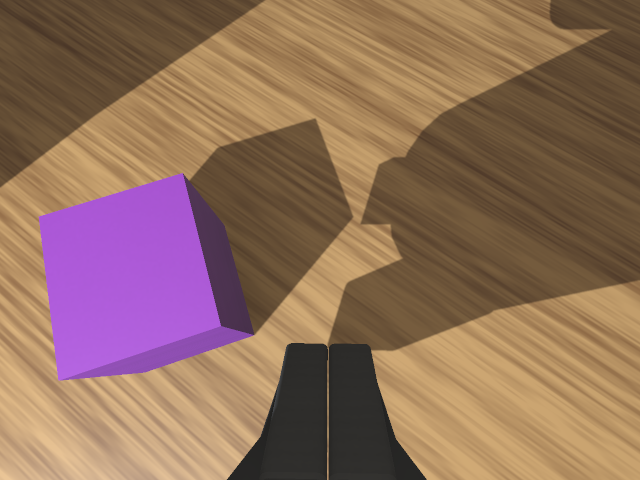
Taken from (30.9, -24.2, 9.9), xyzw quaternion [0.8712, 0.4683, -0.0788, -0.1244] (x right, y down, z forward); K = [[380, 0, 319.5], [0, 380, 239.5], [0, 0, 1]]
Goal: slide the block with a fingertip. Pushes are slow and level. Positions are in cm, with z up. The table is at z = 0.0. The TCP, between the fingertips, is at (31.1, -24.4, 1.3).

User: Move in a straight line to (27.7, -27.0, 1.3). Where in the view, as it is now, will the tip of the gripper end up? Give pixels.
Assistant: (148, 301)

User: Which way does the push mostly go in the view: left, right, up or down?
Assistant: left

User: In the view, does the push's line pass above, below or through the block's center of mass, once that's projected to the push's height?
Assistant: Below it

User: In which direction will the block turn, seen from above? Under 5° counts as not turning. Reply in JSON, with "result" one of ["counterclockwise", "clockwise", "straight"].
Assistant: {"result": "clockwise"}
